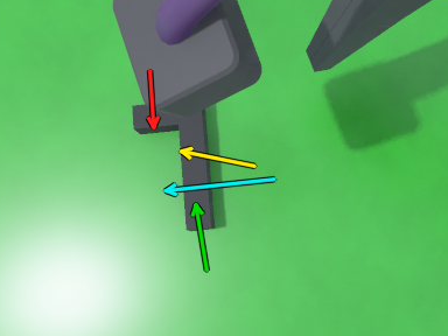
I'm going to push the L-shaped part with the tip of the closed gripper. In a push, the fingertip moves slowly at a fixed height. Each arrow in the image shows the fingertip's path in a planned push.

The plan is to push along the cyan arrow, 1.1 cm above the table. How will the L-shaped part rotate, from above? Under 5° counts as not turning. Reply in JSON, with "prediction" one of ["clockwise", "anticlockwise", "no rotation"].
{"prediction": "clockwise"}
